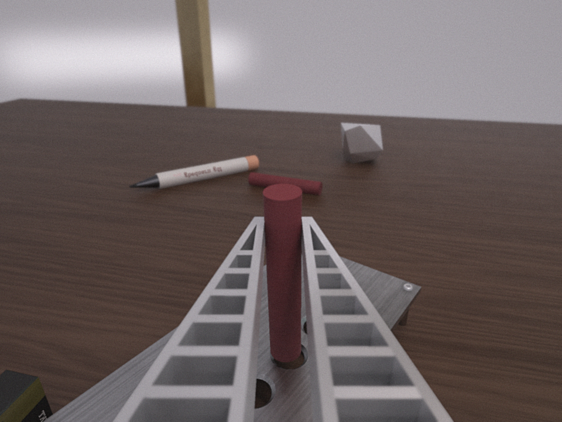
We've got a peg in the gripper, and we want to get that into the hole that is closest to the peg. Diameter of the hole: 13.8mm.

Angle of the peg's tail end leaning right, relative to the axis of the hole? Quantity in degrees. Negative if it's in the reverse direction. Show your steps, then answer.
Leading end at (285, 349)
50 mm back along its center line: (283, 254)
If it were straight, that would be at (286, 252)
The difference has a component of 2.3 px left
At about 2.63 px/mm, that's 2.3 / 2.63 = 0.9 mm
Its tail end leans asin(0.9 / 50) = 1° that way, so its leading end points right
Final answer: -1
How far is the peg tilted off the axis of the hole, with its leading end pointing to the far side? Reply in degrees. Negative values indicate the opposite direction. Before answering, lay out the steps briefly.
If it were straight, the peg would be seen about 45° from end-on
It's seen about 42° from end-on
Its tail end leans 45 - 42 = 3° to the near side, so its leading end points to the far side
Final answer: 3
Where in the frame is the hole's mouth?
(289, 354)
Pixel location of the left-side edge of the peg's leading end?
(270, 349)
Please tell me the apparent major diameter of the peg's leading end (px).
31 px
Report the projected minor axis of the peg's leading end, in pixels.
24 px
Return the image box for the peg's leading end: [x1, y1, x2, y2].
[270, 337, 301, 362]
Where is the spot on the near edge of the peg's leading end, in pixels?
(285, 362)
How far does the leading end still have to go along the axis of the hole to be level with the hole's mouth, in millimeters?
2.3 mm
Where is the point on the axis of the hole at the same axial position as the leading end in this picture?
(289, 350)
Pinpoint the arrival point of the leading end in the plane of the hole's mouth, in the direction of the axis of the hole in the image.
(285, 353)
